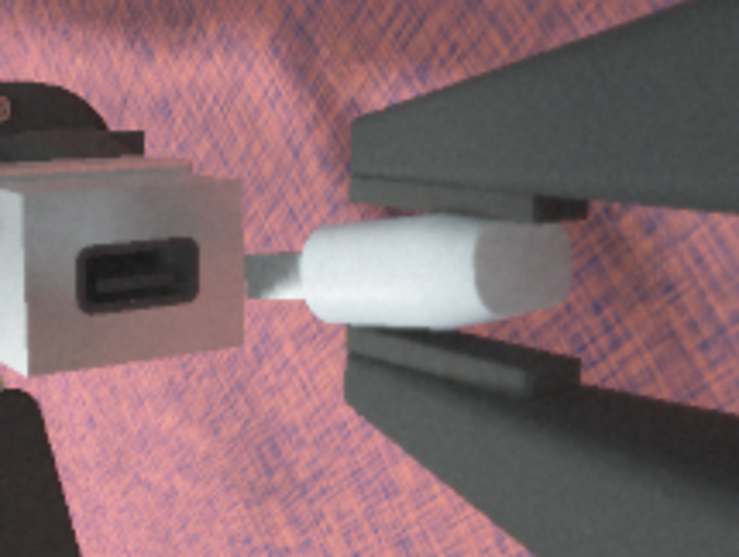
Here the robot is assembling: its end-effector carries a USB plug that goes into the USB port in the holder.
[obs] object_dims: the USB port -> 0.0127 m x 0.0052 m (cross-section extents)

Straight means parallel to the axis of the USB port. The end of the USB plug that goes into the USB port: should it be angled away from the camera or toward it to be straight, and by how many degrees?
Toward the camera, 6°
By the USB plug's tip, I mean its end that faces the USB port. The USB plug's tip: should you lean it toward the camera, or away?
toward
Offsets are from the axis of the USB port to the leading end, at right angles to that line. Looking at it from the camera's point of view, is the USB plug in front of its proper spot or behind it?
behind
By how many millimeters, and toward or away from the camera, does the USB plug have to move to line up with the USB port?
11.0 mm toward the camera.
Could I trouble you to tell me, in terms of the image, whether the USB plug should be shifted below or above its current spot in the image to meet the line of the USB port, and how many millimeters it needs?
Below, 4.4 mm
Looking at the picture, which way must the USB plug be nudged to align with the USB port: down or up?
Down
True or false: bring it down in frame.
True
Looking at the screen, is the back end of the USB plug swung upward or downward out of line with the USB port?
upward
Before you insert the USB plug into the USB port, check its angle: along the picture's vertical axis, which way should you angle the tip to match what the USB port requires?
Up
